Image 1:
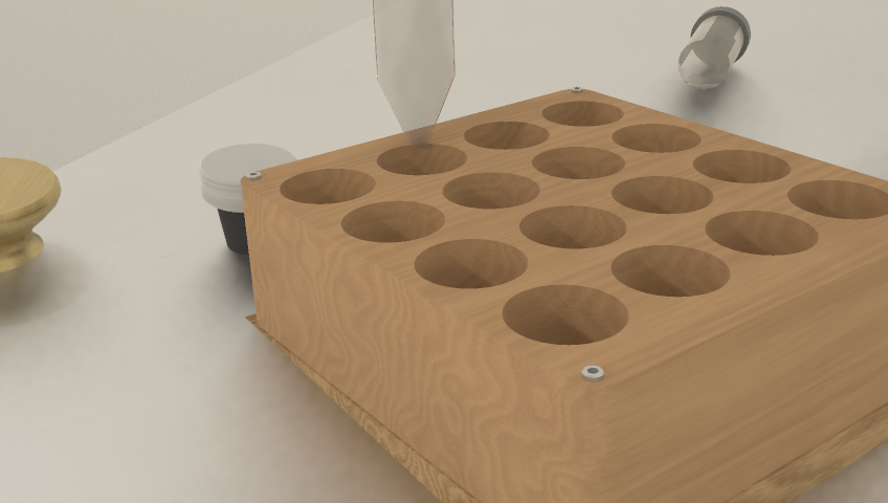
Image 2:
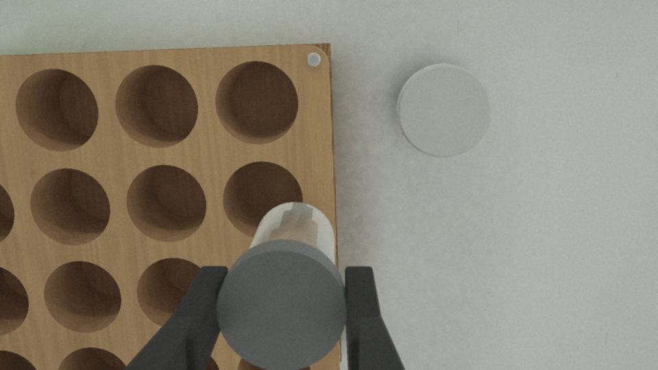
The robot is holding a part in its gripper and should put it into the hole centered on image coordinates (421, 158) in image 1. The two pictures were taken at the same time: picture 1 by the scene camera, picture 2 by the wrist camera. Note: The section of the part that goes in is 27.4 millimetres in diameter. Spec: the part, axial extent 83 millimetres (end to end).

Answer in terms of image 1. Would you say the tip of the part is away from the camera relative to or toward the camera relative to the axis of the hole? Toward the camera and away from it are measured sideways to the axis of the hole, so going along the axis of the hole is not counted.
away
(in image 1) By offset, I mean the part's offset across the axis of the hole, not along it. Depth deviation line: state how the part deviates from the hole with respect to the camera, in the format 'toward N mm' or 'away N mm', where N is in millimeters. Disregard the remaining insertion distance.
away 15.9 mm
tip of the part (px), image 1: (418, 143)
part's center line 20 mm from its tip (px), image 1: (416, 88)
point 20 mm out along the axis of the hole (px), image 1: (419, 102)
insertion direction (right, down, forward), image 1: [0.03, 0.90, 0.42]
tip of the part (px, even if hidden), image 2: (299, 220)
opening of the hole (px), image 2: (262, 200)
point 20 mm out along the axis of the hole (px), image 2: (256, 214)
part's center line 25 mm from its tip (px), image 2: (295, 240)
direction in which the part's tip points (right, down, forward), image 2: [0.00, -0.22, 0.98]
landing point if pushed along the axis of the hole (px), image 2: (299, 220)
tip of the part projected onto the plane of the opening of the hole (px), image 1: (418, 143)
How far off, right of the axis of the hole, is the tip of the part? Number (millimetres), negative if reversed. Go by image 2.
15.6
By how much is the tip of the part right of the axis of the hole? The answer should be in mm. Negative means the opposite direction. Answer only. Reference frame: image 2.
15.6
